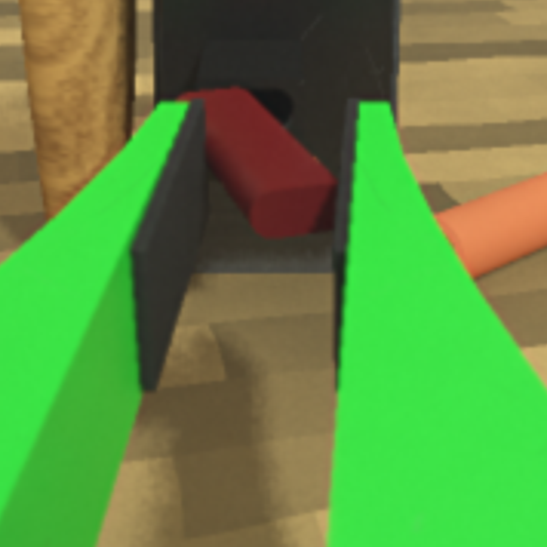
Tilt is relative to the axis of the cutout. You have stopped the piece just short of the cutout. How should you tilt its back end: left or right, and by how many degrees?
Left, 14°
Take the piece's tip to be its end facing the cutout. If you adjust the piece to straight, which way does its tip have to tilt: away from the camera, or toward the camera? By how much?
Toward the camera, 4 degrees
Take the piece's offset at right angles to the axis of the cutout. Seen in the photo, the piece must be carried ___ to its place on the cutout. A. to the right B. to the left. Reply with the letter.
A
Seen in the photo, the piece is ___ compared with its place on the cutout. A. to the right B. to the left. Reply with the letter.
B
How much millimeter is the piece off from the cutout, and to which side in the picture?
5.0 mm to the left
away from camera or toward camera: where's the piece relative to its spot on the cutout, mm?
toward camera, 2.0 mm
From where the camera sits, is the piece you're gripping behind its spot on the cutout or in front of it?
In front
